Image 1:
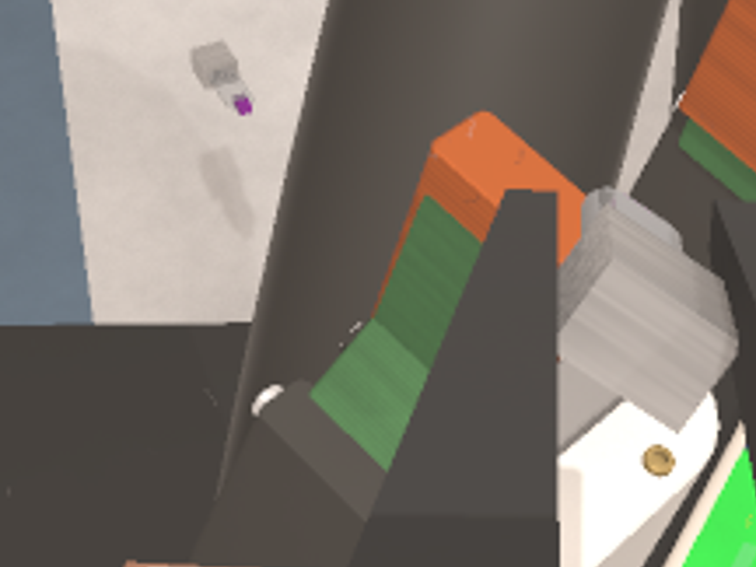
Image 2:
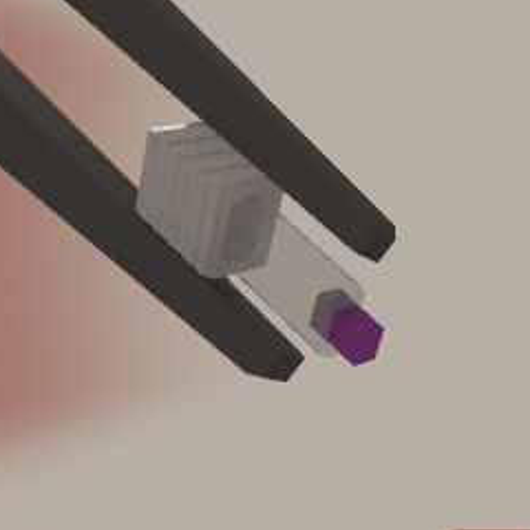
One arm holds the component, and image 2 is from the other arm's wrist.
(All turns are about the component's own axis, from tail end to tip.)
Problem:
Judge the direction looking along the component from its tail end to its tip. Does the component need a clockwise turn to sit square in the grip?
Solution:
No
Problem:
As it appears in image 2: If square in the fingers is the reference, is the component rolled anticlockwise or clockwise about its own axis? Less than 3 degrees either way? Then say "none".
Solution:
Anticlockwise
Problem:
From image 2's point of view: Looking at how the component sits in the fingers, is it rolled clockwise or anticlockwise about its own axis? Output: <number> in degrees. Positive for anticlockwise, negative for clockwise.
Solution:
31.6
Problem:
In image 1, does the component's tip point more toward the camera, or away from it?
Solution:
Away
